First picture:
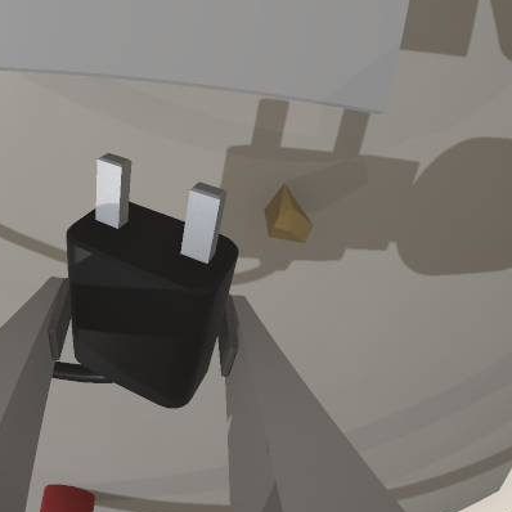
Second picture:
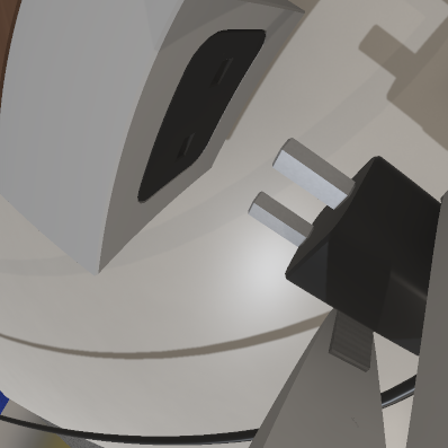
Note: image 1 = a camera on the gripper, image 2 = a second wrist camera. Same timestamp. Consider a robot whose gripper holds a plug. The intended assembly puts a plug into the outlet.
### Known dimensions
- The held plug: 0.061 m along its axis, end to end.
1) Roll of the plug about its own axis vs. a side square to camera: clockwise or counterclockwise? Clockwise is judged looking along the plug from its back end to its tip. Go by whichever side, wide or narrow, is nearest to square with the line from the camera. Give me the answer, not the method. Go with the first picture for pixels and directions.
Counterclockwise
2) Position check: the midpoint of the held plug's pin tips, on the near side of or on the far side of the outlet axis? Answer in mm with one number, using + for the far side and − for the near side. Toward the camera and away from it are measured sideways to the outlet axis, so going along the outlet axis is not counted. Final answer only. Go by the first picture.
-7.6
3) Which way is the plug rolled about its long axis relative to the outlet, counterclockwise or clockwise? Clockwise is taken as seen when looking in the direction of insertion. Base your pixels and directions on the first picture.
Counterclockwise
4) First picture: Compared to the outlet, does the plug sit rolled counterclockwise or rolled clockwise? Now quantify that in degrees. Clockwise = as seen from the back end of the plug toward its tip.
26 deg counterclockwise
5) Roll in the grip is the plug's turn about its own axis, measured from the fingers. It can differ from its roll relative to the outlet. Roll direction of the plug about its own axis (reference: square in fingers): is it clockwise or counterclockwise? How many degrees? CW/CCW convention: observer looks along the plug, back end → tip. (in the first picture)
26 deg counterclockwise
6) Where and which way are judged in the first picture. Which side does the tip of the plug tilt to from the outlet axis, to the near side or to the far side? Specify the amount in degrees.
0 deg
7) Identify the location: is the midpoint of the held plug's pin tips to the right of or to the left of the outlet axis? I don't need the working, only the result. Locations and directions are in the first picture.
Left
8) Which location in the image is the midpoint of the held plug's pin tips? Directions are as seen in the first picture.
[159, 172]
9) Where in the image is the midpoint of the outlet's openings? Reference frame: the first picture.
[177, 50]
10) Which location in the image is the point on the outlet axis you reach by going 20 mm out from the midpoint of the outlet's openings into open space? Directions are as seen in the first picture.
[167, 141]
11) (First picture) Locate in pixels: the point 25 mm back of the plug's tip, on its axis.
[149, 267]
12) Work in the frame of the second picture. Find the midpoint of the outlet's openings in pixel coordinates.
[201, 111]
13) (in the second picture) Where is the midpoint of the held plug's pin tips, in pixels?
[265, 179]
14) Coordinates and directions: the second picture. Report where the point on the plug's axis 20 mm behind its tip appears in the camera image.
[337, 228]
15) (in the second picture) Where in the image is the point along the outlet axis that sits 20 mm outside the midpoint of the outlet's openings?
[264, 155]
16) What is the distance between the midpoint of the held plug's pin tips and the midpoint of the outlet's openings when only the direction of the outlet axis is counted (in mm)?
23.9
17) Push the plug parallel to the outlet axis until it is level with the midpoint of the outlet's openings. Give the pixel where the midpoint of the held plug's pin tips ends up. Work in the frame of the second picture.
[183, 123]
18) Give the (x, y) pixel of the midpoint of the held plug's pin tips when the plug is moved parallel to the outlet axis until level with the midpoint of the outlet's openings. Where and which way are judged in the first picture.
[172, 55]
